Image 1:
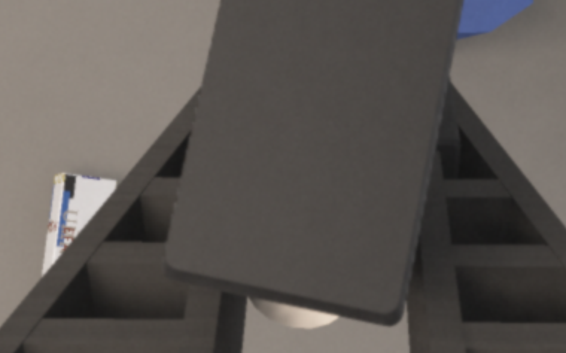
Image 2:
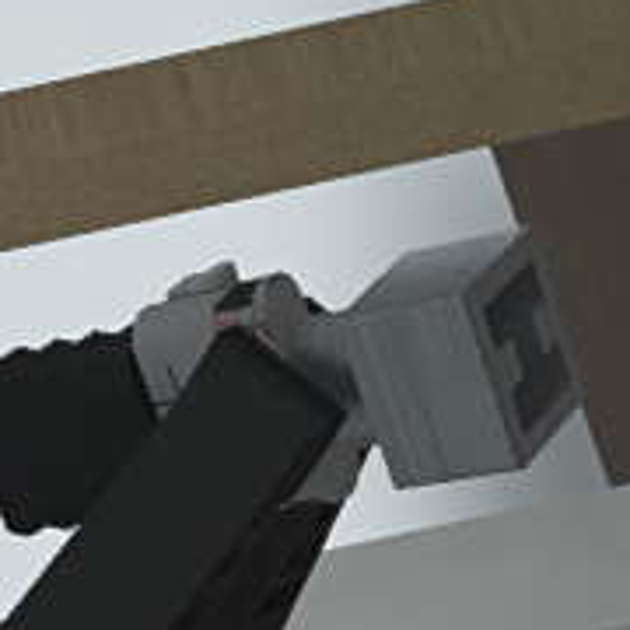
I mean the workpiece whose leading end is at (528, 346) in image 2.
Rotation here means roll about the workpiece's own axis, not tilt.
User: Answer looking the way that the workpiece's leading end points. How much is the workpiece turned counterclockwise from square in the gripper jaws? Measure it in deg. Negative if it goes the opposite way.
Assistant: -11.4
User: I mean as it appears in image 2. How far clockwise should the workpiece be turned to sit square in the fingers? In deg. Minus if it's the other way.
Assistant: 11.4
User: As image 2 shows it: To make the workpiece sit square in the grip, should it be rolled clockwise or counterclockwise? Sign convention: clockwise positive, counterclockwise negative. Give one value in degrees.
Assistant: 11.4
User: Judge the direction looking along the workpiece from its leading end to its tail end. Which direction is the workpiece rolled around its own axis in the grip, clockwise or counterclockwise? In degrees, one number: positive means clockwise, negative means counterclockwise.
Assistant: -11.4
